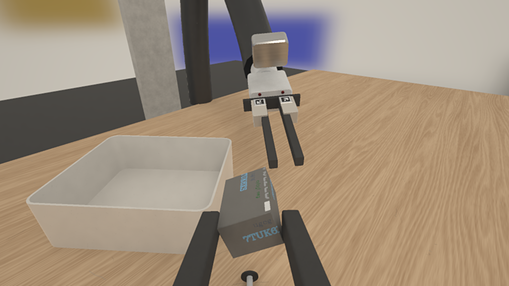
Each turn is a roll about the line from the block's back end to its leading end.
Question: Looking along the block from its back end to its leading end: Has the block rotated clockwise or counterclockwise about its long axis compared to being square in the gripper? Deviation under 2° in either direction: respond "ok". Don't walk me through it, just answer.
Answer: counterclockwise
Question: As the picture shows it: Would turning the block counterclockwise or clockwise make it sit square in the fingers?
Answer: clockwise
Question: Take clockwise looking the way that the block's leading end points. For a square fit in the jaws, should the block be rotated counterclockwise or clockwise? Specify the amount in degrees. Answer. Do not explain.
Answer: clockwise, 21°
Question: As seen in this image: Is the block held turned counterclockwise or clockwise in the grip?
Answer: counterclockwise
